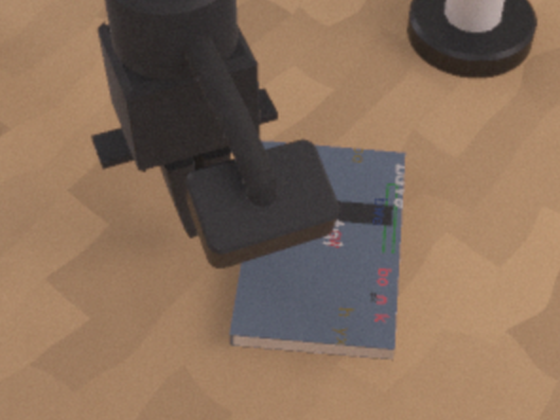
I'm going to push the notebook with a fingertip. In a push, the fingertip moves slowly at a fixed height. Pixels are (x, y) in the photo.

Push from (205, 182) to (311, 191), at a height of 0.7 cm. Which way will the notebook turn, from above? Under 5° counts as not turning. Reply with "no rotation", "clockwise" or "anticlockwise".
clockwise
